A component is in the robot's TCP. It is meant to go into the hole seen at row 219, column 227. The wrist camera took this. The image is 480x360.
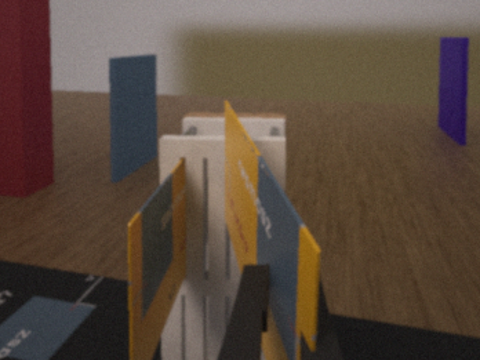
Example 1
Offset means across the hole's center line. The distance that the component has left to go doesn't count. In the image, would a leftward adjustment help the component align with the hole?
No

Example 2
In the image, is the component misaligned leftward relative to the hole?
Yes

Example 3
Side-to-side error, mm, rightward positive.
-9.3 mm

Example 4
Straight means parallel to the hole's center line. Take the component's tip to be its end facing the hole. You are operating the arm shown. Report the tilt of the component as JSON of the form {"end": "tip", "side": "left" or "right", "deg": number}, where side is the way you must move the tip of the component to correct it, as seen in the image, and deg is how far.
{"end": "tip", "side": "right", "deg": 21}

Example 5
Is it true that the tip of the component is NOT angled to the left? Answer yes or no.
no

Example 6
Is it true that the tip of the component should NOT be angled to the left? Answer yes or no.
yes

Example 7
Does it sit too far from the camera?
No.

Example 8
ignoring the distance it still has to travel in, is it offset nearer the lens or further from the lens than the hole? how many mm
nearer the lens, 26.4 mm

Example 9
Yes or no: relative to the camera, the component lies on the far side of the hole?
No
